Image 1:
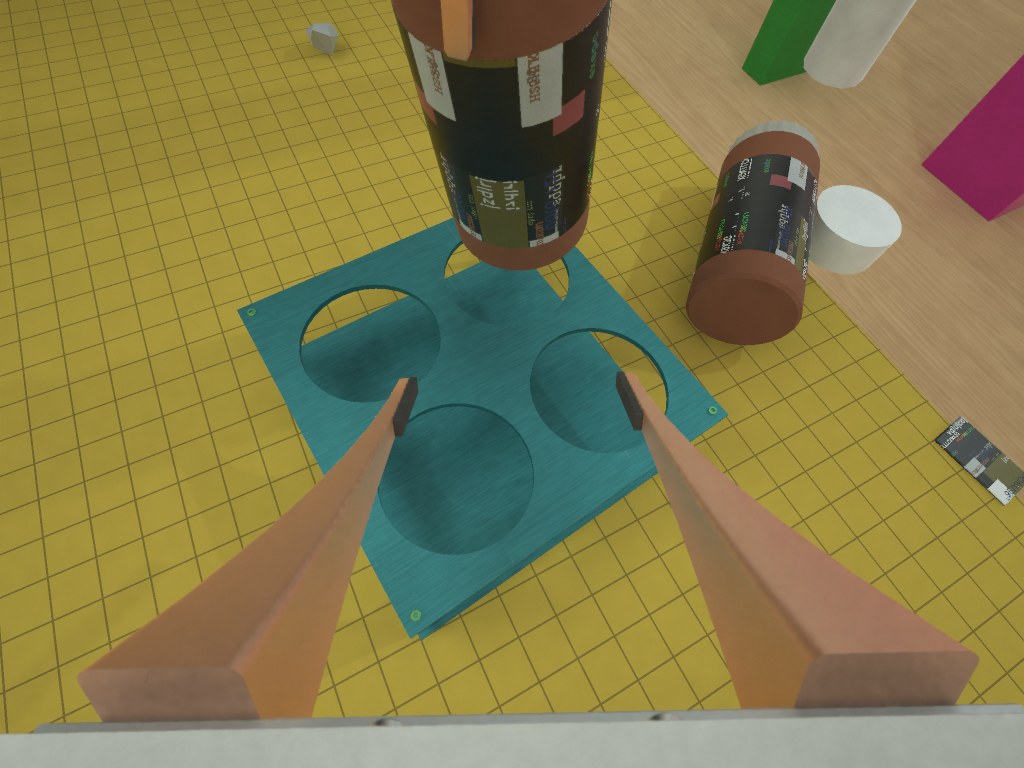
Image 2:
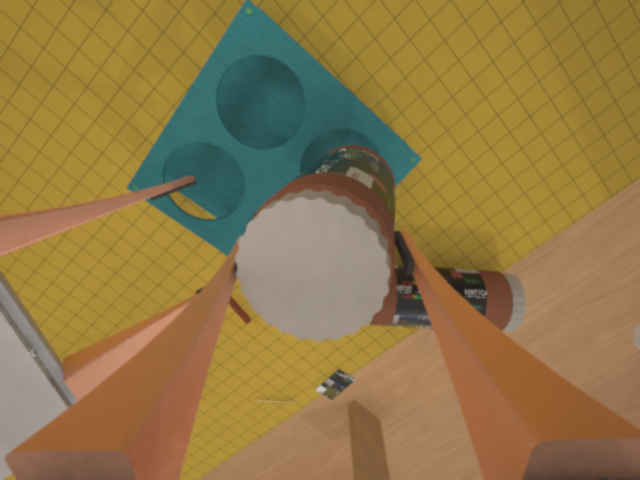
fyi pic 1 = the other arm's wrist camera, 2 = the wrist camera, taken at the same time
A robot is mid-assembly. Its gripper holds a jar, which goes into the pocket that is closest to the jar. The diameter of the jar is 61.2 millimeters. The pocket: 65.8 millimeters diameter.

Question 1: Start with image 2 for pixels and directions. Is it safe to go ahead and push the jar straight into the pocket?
No. Tilt the jar's rear end 9.3° right and 7.9° farther from the camera, pivoting on its leading end. Shift the jar 4.9 mm left and 4.1 mm closer to the camera. Then slide it straight in.
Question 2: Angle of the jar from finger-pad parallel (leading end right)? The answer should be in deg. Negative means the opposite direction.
10.7
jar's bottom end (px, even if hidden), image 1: (521, 215)
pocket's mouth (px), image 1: (507, 273)
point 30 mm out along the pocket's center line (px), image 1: (511, 232)
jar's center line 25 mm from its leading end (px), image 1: (518, 177)
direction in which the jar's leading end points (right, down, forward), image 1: [0.07, 0.32, 0.95]
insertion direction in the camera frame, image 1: [-0.07, 0.46, 0.89]
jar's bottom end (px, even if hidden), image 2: (351, 188)
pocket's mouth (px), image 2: (341, 170)
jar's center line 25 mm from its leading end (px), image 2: (347, 197)
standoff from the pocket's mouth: 36.5 mm
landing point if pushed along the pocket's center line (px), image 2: (348, 174)
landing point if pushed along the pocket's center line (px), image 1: (515, 267)
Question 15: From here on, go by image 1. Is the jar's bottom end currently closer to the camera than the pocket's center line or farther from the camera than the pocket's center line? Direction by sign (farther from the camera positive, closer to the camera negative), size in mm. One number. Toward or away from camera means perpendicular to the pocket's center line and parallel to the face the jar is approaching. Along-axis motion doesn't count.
5.0
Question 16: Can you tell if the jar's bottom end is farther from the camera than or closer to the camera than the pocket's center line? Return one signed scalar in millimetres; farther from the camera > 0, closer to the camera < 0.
5.0
